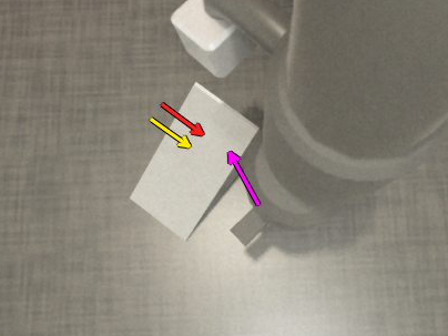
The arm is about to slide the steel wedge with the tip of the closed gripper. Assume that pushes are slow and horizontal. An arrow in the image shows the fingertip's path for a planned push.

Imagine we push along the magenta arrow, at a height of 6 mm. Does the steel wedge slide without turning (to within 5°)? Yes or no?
No
